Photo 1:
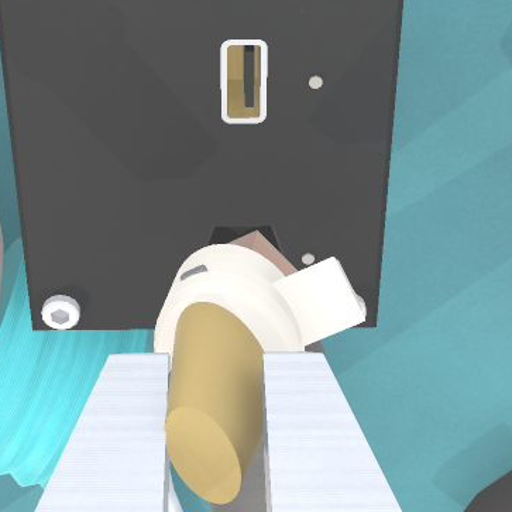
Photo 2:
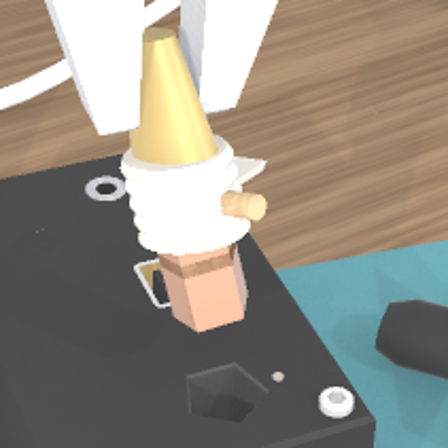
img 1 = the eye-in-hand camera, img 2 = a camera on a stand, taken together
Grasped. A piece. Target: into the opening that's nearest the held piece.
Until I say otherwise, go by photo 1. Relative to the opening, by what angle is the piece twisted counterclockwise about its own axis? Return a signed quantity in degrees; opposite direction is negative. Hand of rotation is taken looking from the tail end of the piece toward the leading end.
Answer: 28

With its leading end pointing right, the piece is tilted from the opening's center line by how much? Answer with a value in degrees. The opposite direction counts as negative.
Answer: 6

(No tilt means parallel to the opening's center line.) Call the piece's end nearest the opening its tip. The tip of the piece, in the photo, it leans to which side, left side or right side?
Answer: right

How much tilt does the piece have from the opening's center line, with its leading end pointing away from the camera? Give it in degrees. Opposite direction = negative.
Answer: 18

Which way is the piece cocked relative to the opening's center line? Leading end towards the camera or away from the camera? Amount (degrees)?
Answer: away, 18 degrees

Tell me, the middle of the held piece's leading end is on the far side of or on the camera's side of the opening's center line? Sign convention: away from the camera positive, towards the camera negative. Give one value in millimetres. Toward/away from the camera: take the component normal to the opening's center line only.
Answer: -7.3

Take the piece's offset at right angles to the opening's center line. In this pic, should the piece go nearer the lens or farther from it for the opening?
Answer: Farther
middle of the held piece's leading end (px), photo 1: (249, 274)
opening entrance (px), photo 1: (242, 258)
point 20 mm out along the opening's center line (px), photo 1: (246, 342)
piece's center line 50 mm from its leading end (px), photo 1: (207, 438)
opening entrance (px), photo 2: (224, 392)
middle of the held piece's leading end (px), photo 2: (214, 312)
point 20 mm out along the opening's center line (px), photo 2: (227, 309)
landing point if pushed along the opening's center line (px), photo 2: (212, 365)
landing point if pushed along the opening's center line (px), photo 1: (247, 222)

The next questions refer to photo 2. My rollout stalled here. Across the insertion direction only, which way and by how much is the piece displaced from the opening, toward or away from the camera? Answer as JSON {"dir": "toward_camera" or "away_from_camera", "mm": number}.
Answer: {"dir": "away_from_camera", "mm": 7.0}
